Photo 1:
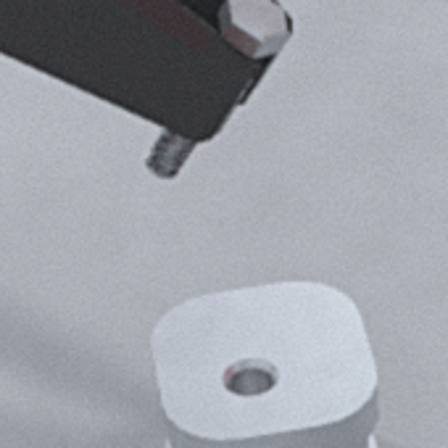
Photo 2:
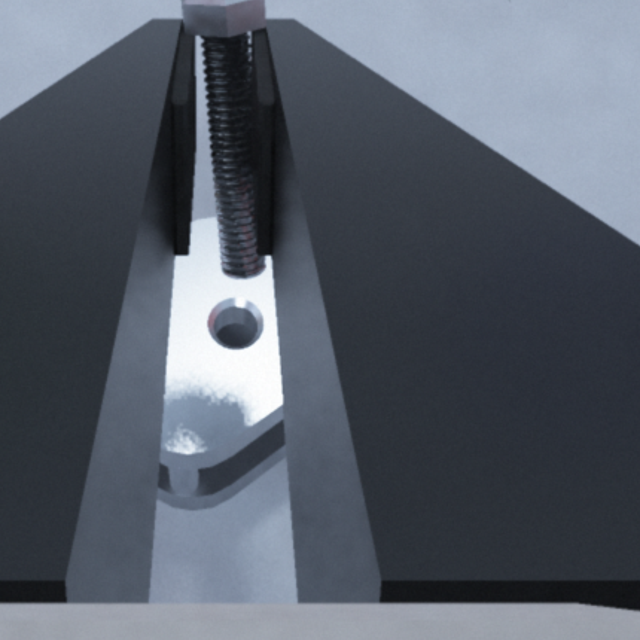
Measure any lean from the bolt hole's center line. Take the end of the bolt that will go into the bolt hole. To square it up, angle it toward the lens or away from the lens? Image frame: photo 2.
Away from the lens
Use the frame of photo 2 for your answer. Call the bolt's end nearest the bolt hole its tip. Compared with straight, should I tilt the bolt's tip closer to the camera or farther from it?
Farther from the camera.
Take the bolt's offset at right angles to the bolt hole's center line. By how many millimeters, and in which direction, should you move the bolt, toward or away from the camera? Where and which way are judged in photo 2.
12 mm away from the camera
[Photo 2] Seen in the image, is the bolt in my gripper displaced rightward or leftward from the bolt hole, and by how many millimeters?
Rightward, 1 mm
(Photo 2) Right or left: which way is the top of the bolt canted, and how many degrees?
Left, 6 degrees
